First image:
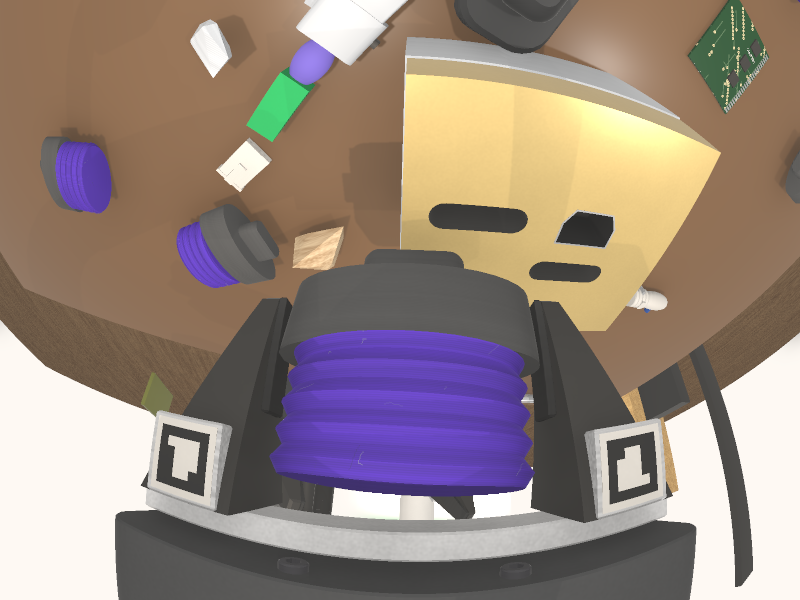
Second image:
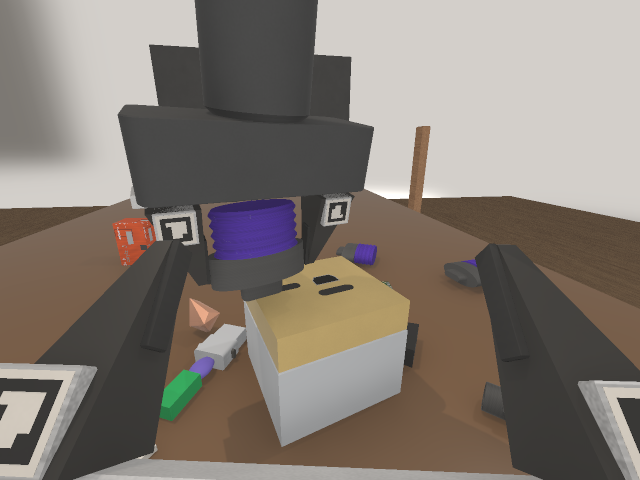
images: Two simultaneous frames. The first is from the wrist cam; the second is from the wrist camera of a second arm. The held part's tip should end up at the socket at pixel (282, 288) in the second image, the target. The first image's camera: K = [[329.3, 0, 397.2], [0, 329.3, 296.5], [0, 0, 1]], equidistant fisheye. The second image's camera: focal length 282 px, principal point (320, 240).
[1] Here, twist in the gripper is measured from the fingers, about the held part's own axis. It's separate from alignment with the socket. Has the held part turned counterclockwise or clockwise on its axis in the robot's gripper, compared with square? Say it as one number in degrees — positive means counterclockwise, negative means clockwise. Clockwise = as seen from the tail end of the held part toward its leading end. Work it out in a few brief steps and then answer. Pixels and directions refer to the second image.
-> Across its leading end, its midline runs from (243, 299) to (281, 289)
Square in the fingers, that would run from (243, 299) to (281, 289)
So it's rolled about 0°
=> 0
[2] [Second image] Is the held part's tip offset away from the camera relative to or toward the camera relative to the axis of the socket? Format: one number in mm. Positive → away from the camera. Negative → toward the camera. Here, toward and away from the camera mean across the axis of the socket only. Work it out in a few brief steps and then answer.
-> The second image: leading end at (262, 294), socket at (282, 288)
The first image: leading end at (414, 260), socket at (479, 218)
Let g be the gap along the axis, d the offset away from the second image's camera, and s the offset to the right in the second image
s ≈ -12.8 mm
In the second image it looks -3.0 mm out along the axis: 0.89 g + 0.46 d + 0.02 s = -3.0
In the first image it looks 6.7 mm out along the axis: 0.62 g - 0.62 d + 0.47 s = 6.7
Solving: g = 5.0 mm, d = -15.6 mm
=> -15.6
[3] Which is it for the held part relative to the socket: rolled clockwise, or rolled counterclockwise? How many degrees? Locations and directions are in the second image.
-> counterclockwise, 2 degrees
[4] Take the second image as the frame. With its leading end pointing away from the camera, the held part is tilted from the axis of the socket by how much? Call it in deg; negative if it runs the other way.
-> 1
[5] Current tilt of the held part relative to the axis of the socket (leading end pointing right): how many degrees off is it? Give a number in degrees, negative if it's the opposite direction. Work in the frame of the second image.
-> 2
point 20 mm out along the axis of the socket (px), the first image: (492, 274)
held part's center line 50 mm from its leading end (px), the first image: (402, 451)
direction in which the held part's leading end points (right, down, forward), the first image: [0.07, -0.78, 0.62]
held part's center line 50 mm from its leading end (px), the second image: (254, 217)
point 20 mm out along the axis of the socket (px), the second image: (281, 261)
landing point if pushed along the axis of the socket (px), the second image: (263, 301)
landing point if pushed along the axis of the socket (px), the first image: (414, 247)
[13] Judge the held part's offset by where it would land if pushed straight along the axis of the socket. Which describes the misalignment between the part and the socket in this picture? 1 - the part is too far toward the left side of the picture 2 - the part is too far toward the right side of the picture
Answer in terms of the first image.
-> 1
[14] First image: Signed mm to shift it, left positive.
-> -18.5 mm
